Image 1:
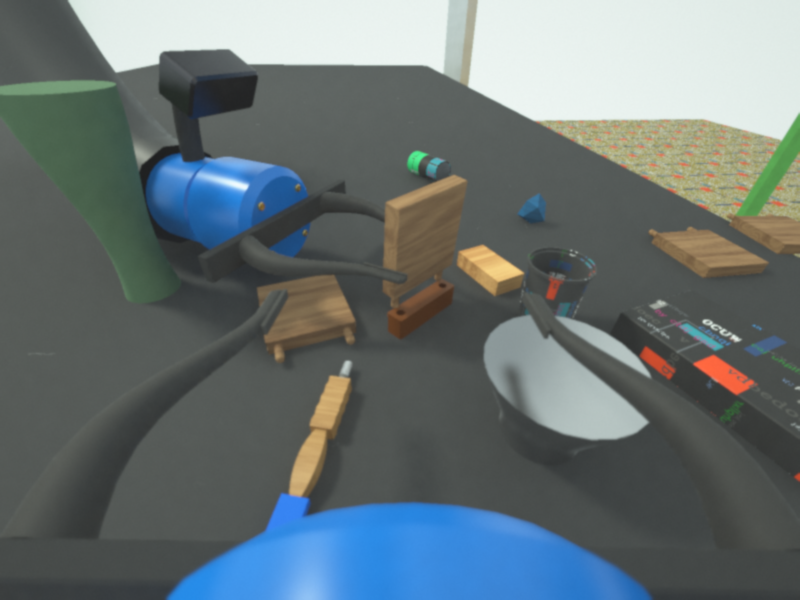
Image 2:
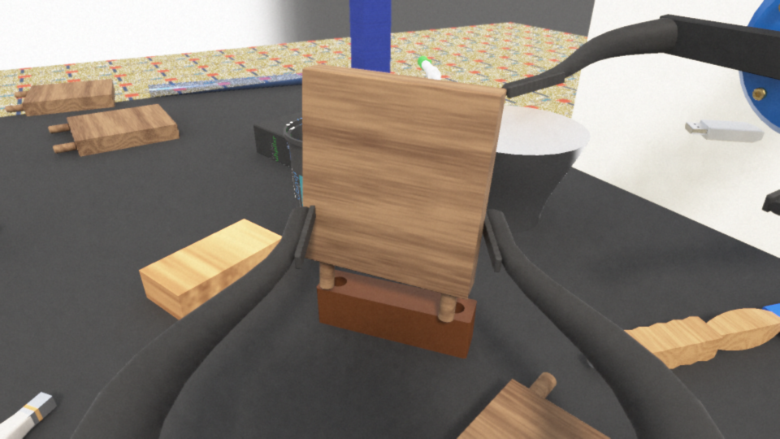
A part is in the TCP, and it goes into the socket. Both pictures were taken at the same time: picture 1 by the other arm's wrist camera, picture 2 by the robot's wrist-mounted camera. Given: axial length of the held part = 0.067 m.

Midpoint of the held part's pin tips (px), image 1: (417, 292)
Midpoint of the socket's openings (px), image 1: (422, 298)
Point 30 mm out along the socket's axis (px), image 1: (425, 255)
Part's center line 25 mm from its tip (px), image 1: (421, 259)
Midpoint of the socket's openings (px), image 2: (395, 294)
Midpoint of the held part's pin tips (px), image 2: (384, 302)
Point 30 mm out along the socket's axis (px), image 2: (397, 210)
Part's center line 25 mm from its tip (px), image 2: (389, 229)
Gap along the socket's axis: 0.9 mm
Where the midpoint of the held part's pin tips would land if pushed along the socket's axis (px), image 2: (384, 304)
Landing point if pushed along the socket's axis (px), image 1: (417, 293)
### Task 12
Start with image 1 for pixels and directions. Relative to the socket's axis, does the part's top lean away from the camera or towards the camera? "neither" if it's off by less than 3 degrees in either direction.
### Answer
Towards
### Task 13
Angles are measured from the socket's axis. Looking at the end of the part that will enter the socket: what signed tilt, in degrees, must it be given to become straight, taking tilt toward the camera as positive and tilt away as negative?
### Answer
5°
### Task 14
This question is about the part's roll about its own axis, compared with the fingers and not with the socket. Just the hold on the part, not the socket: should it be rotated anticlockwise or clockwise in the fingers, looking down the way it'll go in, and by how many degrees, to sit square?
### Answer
Anticlockwise, 20°
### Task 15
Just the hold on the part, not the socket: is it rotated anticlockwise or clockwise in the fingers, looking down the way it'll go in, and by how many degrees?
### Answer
Clockwise, 20°
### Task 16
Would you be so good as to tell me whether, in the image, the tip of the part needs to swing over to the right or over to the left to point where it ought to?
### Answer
It needs to swing 3° over to the right.
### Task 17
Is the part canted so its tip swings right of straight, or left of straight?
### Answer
Left
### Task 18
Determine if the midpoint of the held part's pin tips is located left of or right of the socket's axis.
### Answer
Left
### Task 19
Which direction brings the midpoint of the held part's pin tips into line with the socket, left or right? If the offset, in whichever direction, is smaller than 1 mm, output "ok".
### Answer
Right
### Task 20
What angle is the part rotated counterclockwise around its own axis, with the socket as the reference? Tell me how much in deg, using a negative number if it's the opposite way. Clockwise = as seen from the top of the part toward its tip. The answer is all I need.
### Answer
-1
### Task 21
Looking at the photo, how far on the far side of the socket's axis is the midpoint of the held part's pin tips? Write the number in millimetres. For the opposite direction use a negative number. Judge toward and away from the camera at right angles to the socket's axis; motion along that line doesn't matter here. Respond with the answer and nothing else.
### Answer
5.1
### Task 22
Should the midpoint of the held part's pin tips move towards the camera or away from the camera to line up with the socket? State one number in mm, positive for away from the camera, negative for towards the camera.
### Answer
-5.1
